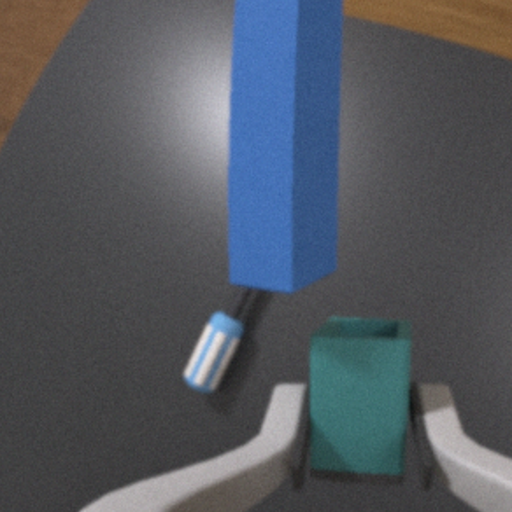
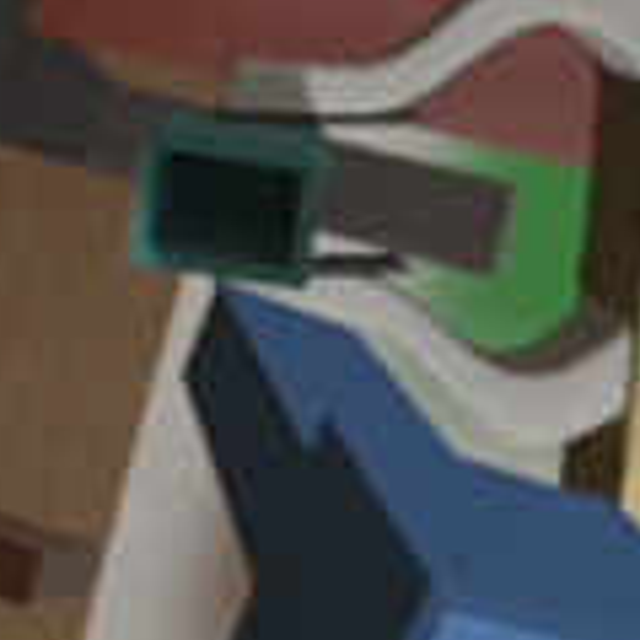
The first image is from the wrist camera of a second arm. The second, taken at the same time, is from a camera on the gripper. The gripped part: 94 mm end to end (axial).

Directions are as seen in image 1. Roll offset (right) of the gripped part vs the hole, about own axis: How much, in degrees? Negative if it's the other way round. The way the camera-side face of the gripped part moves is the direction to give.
-14
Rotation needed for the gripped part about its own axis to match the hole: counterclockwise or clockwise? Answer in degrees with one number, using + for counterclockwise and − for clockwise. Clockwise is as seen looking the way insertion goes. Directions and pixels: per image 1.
14
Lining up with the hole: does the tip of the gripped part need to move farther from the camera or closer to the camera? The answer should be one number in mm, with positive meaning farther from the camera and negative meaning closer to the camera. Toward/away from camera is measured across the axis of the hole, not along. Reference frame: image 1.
4.8
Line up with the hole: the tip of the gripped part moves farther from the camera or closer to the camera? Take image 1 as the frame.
Farther
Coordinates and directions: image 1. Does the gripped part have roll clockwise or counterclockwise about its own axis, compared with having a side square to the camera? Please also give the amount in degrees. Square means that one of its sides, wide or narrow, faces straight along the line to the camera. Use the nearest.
Clockwise, 30 deg
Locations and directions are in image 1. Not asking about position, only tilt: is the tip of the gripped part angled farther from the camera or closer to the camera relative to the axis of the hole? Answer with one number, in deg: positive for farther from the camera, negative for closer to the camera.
10
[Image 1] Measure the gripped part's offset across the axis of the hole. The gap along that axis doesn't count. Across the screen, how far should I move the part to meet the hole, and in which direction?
14.8 mm to the right
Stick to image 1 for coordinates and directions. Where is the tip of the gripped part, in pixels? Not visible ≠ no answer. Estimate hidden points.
[286, 278]
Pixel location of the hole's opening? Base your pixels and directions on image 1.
[365, 327]
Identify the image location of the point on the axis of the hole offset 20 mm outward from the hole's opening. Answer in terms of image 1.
[368, 223]
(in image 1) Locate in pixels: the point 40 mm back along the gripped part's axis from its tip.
[289, 52]
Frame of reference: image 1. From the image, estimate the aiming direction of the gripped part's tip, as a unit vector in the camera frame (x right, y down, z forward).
[-0.02, 0.99, 0.14]
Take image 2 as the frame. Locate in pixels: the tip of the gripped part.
[267, 349]
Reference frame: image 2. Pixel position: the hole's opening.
[225, 209]
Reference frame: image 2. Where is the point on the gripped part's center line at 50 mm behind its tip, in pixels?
[364, 521]
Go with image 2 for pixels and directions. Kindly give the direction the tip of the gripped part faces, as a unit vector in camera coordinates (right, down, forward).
[-0.32, -0.17, 0.93]
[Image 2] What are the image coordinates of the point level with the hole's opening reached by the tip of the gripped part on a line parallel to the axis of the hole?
[269, 327]
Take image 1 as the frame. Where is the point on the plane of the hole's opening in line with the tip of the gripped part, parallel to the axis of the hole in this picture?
[285, 330]
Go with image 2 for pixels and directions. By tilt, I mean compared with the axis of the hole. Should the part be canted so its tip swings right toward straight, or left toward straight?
Right
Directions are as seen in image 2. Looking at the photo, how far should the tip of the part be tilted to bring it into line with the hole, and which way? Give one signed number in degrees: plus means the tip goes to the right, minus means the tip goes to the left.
10°
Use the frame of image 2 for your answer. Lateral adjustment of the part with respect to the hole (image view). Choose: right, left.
Left
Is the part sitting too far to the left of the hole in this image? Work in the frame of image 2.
No
